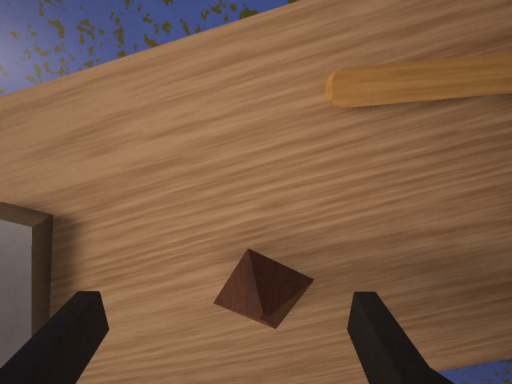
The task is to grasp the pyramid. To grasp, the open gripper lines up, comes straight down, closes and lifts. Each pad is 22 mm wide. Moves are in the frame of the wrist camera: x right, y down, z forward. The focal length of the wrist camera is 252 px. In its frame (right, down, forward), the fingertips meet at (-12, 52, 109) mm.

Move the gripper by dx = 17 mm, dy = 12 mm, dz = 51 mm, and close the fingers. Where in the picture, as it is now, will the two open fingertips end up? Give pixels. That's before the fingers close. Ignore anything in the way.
(180, 292) and (347, 292)

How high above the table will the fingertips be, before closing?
15 mm

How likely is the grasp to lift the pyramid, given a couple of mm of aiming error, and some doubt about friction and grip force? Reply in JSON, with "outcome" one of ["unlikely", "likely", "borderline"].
{"outcome": "unlikely"}
